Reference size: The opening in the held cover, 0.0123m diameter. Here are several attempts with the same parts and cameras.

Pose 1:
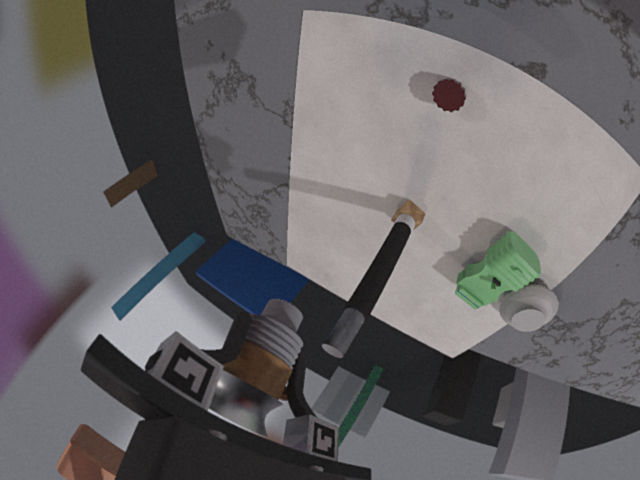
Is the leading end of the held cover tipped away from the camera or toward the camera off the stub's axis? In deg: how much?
4° away
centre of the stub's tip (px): [332, 351]
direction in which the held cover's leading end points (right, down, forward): [0.35, -0.64, 0.68]

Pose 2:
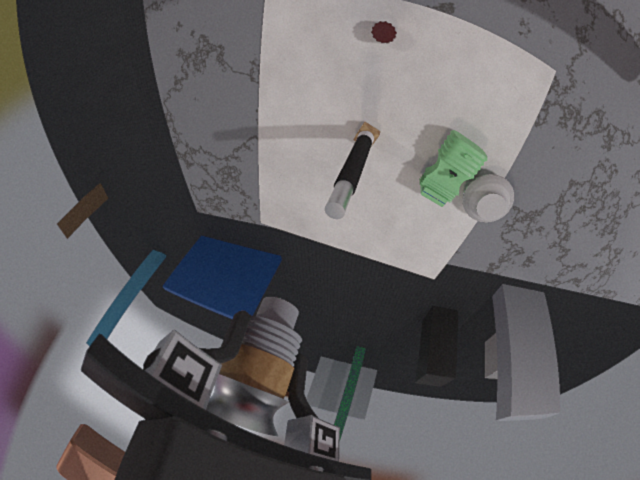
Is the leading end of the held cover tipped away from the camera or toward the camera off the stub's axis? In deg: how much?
1° toward
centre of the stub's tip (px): [334, 211]
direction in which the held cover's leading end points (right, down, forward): [0.25, -0.72, 0.65]

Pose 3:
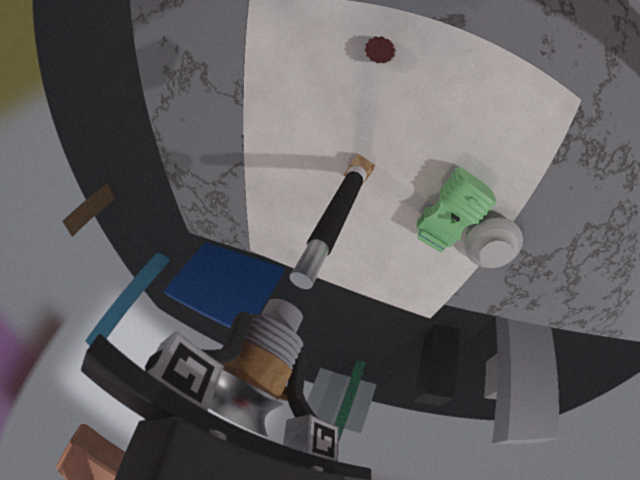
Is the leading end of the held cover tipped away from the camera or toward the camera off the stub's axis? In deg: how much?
0°
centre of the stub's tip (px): [301, 280]
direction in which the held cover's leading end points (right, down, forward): [0.35, -0.64, 0.68]
